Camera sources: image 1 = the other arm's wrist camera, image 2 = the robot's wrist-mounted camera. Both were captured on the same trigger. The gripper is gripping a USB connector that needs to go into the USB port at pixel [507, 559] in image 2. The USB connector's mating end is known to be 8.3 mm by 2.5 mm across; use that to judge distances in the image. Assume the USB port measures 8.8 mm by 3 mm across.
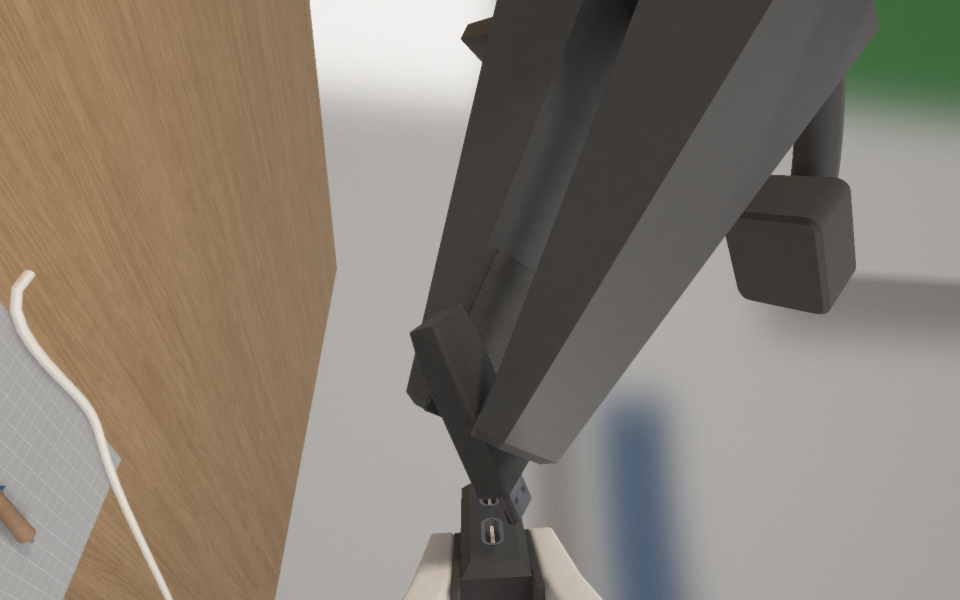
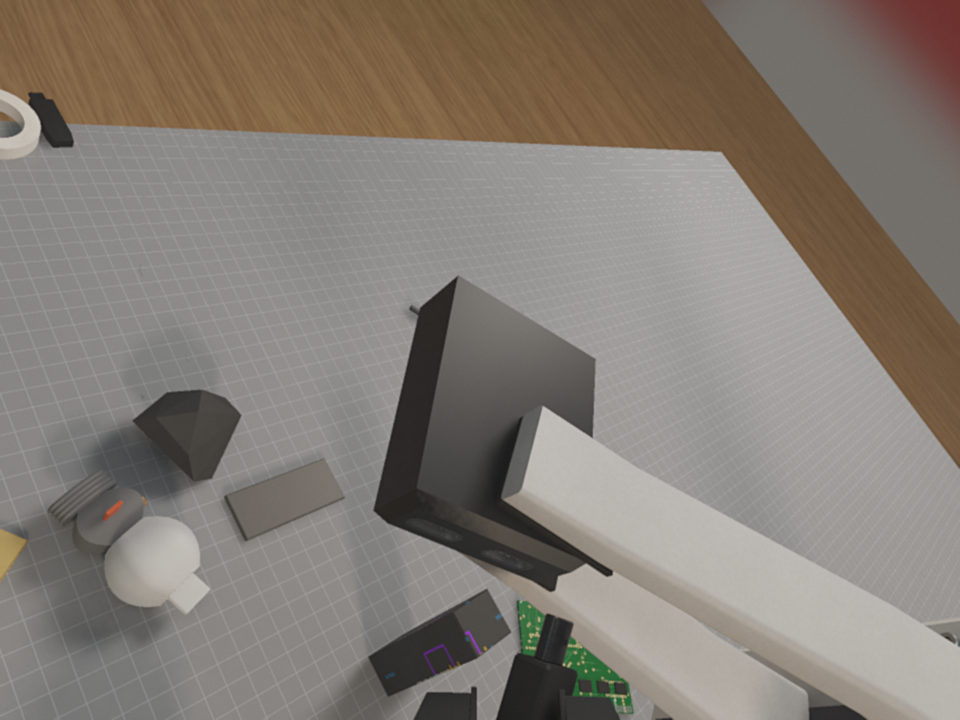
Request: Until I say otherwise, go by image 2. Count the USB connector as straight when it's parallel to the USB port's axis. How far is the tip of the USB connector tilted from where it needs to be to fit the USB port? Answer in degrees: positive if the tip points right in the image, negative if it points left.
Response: +12°

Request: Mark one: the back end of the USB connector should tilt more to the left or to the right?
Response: right

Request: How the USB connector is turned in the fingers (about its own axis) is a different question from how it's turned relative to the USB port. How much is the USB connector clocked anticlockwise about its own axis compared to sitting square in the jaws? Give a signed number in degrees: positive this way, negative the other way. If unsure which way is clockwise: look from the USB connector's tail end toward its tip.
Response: 27

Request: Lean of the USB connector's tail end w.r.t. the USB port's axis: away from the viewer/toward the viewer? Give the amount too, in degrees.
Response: away, 17 deg

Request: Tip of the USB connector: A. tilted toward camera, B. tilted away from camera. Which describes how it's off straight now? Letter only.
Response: A

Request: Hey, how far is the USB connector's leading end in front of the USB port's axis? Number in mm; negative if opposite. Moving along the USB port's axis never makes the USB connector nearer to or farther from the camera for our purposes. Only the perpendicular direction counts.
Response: -1.1

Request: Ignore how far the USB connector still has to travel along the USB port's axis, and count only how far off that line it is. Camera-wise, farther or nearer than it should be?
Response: Farther

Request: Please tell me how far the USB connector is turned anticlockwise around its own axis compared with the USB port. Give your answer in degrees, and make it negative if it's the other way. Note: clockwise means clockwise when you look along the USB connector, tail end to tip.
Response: -28

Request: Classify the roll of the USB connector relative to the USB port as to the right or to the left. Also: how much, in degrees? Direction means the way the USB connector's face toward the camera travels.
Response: right, 28 deg
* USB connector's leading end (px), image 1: [520, 510]
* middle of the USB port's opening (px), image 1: [492, 531]
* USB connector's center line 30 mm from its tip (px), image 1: [457, 365]
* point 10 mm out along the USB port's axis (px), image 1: [490, 483]
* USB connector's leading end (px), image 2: [560, 617]
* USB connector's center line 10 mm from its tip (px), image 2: [542, 681]
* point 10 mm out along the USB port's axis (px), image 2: [501, 619]
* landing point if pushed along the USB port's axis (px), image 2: [563, 568]
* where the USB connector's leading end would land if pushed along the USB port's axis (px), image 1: [521, 552]

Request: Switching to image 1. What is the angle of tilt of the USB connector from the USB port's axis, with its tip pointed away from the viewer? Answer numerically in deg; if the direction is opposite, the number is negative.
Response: 2

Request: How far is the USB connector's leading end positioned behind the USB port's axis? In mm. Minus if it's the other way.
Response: -7.7

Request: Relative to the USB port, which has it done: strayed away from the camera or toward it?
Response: toward

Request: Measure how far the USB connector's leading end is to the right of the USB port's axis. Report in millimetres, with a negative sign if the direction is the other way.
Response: 5.6

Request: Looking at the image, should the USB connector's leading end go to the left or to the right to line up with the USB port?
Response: left
